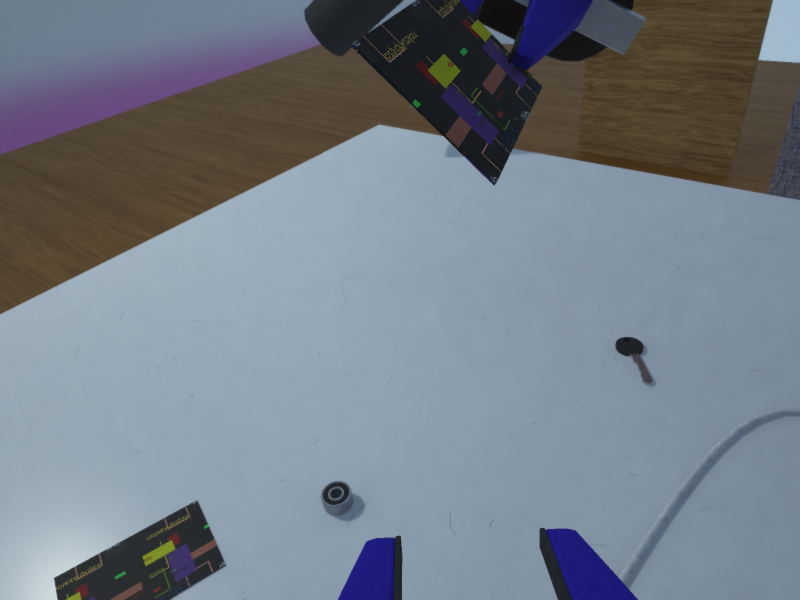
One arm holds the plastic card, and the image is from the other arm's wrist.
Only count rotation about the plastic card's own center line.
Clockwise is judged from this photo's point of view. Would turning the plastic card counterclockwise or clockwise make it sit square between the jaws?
counterclockwise
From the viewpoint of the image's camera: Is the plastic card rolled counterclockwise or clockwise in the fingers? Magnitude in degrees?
17° clockwise
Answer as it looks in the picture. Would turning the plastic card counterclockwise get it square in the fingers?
yes
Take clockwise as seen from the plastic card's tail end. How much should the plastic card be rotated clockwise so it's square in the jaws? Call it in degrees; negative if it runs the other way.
17
